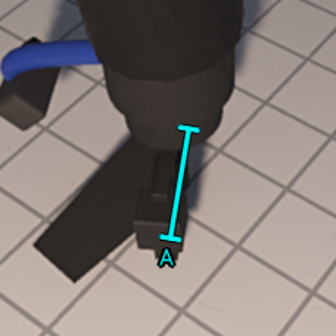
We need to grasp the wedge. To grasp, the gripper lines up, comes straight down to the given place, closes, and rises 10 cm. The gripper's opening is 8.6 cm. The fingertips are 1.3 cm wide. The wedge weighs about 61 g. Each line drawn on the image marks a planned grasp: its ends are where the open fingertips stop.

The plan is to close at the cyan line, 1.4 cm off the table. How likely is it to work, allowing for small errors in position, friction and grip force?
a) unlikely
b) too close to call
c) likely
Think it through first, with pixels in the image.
Open fingertips: (170, 238) and (188, 128)
Way in: clear.
The fingers overlap it by 1.9 cm from their tips.
They meet a corner or a slope.
That's too steep for friction to hold.
Answer: a
